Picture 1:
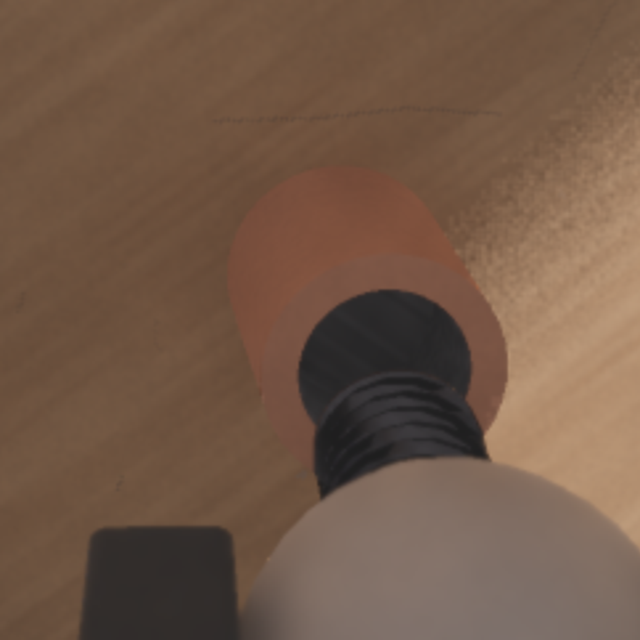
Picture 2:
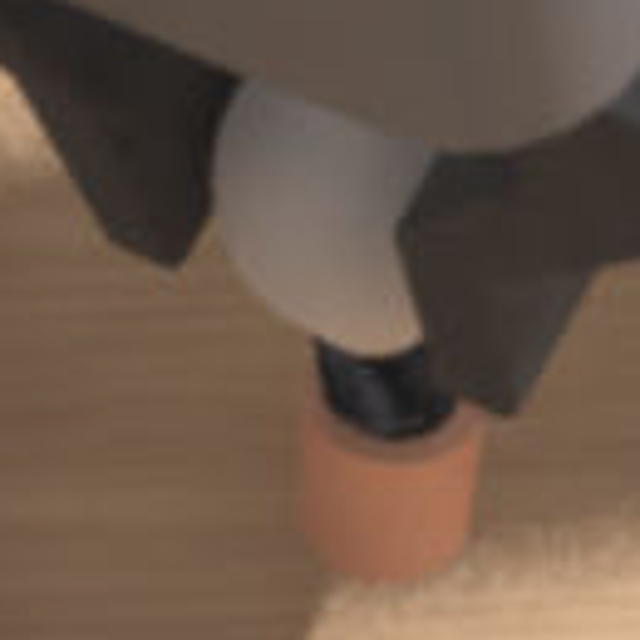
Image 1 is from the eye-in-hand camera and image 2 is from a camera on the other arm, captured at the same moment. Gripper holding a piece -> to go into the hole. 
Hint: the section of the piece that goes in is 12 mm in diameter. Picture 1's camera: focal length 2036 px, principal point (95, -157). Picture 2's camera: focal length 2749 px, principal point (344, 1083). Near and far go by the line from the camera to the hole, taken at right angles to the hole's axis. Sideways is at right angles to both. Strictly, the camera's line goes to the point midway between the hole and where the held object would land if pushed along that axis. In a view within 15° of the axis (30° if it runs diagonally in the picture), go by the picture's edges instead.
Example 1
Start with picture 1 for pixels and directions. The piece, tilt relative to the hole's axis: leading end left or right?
Right
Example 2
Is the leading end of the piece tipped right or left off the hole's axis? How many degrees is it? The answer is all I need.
6 degrees right
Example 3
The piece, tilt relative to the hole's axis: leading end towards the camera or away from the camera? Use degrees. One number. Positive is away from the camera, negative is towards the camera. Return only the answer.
-3
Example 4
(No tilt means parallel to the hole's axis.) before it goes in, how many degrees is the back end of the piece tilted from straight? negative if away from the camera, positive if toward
-3°
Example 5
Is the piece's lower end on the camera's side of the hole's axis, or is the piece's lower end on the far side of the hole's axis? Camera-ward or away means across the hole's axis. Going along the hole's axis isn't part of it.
Far side
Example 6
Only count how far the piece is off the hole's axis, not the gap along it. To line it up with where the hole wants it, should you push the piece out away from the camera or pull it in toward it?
Pull in
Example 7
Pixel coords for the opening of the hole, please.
(385, 373)
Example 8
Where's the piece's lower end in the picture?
(395, 442)
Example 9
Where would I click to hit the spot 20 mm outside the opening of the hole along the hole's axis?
(451, 513)
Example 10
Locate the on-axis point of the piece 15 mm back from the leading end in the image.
(429, 572)
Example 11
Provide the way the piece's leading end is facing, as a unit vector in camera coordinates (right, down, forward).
[0.00, -0.25, 0.97]
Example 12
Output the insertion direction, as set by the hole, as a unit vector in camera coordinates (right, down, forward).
[-0.06, -0.17, 0.98]
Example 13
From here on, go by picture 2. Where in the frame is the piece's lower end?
(380, 385)
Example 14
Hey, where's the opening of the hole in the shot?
(395, 390)
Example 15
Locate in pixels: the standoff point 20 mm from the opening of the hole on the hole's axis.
(409, 243)
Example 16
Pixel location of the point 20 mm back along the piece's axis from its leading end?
(371, 240)
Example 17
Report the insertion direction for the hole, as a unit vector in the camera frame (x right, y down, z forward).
[-0.05, 0.44, 0.90]
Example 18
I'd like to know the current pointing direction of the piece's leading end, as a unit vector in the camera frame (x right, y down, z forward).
[0.05, 0.40, 0.91]
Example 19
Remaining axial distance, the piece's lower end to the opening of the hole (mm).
4 mm
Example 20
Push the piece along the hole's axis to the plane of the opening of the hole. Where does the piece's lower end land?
(378, 413)
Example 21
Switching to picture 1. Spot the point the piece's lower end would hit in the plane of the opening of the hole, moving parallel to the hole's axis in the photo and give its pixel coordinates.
(384, 416)
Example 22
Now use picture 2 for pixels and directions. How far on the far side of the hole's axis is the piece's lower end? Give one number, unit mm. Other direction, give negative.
-3
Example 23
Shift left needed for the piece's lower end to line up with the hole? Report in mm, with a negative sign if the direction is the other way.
-1
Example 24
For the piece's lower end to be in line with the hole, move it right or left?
Right
